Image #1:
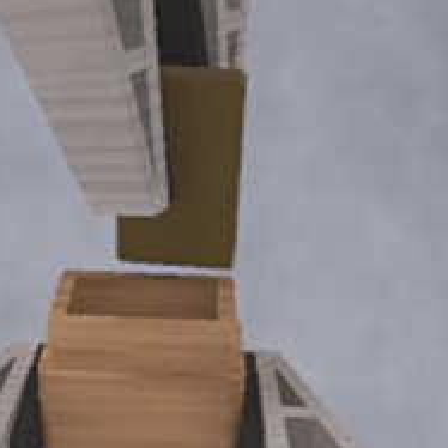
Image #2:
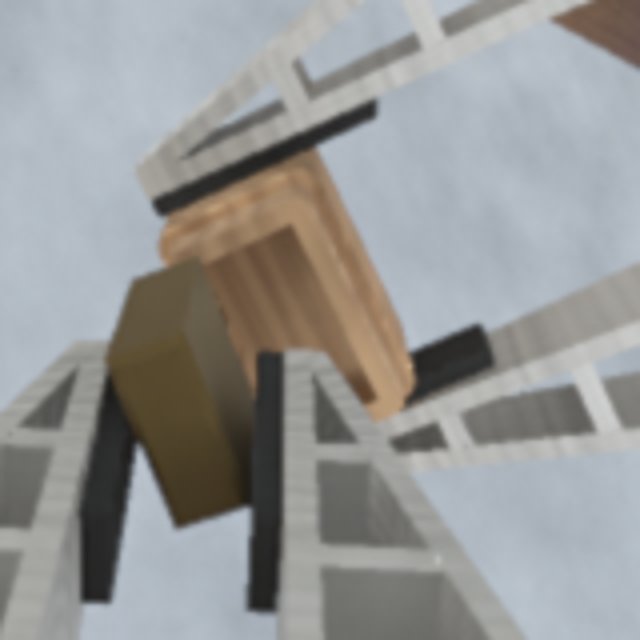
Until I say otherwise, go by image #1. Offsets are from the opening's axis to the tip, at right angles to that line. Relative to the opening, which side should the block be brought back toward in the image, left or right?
Left

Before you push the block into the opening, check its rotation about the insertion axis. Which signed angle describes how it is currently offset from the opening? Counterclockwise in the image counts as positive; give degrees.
-6°

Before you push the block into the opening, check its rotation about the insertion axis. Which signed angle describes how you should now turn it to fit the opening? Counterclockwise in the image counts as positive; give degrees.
+6°

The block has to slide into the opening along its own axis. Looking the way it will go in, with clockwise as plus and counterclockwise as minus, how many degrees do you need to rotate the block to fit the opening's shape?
-6°

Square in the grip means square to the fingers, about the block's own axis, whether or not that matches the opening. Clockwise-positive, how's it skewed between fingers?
-23°

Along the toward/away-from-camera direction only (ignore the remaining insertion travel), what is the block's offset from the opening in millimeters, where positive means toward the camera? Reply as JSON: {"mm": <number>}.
{"mm": -7.5}
